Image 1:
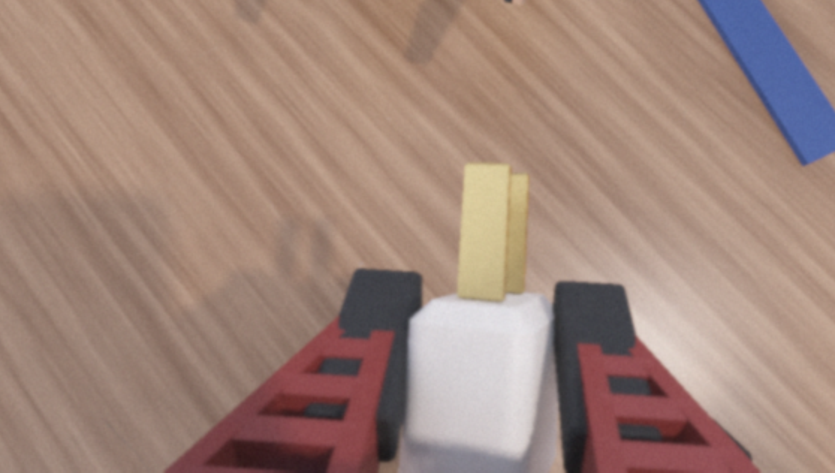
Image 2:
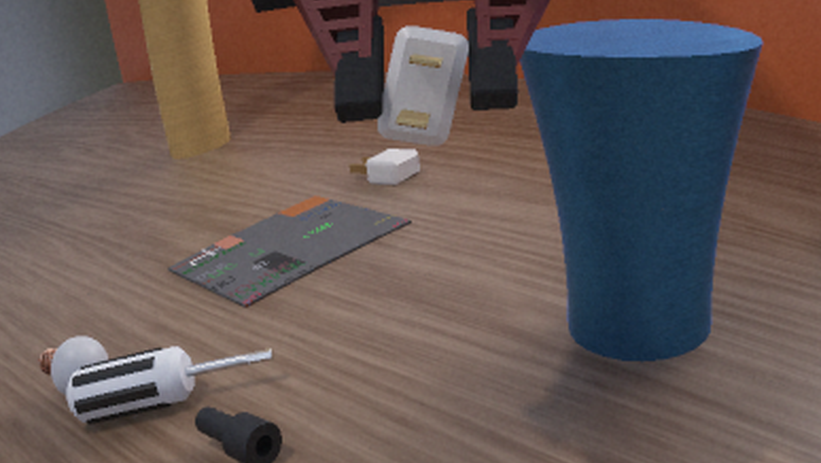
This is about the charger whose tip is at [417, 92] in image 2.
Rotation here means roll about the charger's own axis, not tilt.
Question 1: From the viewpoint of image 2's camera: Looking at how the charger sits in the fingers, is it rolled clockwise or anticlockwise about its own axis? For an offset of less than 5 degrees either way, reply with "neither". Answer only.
Clockwise

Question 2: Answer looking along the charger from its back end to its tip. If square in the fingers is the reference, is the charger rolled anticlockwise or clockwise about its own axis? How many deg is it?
Anticlockwise, 15 degrees

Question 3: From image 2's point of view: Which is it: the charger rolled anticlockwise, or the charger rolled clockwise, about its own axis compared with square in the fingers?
Clockwise

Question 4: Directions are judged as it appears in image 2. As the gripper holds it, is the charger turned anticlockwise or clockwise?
Clockwise

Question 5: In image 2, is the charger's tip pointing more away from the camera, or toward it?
Toward
